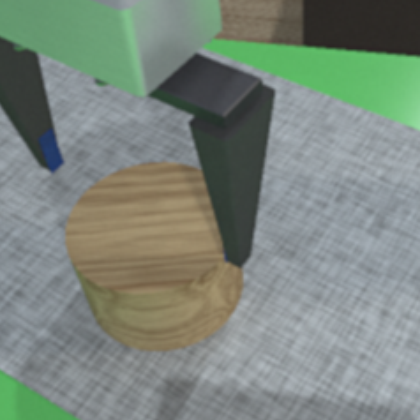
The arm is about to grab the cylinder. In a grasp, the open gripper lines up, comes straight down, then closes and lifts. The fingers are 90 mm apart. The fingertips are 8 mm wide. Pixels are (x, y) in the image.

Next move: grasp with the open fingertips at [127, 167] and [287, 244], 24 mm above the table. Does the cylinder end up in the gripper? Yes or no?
No
